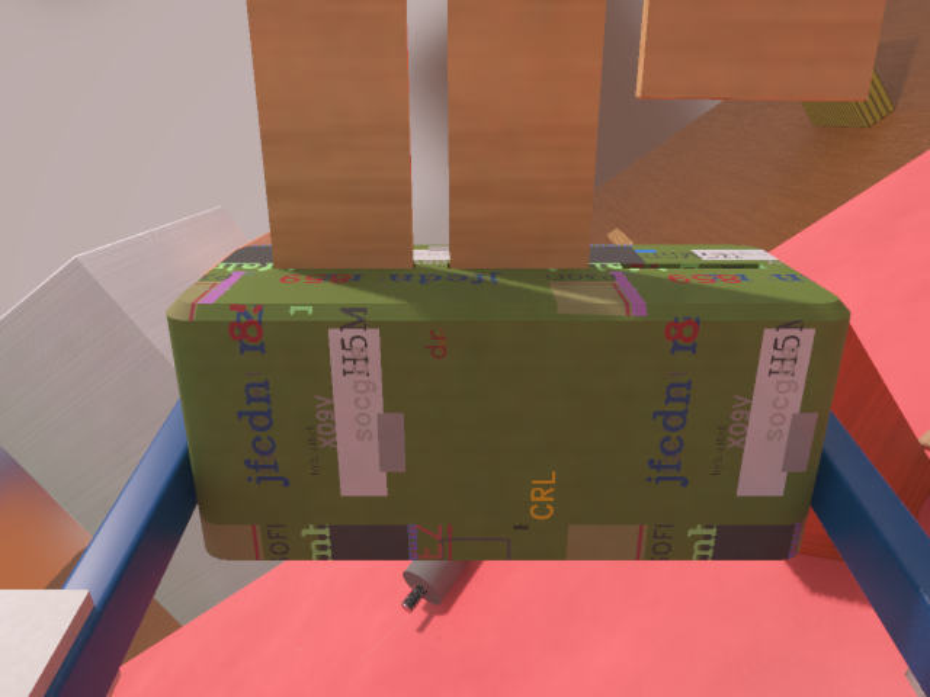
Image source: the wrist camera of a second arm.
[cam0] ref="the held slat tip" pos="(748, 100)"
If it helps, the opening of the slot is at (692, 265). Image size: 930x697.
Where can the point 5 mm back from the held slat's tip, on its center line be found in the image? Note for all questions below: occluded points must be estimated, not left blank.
(757, 39)

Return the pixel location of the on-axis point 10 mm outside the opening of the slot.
(700, 196)

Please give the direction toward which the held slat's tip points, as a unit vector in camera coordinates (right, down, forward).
[-0.01, 0.94, 0.34]

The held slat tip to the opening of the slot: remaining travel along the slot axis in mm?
24.0 mm

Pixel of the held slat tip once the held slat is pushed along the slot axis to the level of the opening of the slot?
(713, 347)

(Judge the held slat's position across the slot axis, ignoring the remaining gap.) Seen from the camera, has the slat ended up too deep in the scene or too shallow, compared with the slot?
Too shallow

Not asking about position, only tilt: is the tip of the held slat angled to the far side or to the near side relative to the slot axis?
near side

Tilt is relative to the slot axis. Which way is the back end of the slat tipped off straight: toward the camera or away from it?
The back end is tipped away from the camera.

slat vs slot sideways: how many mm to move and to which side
3.7 mm, left

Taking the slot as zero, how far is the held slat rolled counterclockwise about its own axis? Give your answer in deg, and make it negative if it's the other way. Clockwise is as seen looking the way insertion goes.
-2
